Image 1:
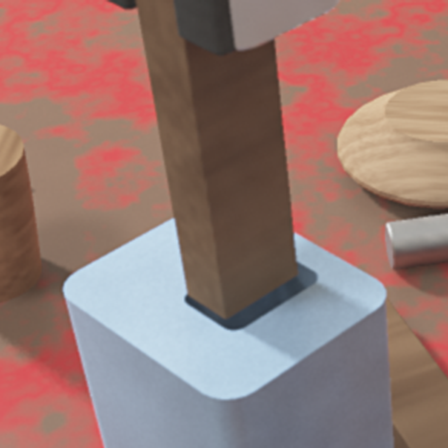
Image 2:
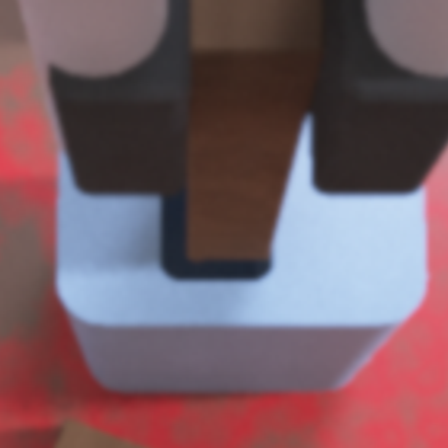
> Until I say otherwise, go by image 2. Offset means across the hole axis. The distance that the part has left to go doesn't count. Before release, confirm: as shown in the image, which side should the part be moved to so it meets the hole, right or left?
Left

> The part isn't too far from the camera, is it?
Yes, it is.

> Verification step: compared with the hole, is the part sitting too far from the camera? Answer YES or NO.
YES

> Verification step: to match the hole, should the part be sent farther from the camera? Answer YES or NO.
NO
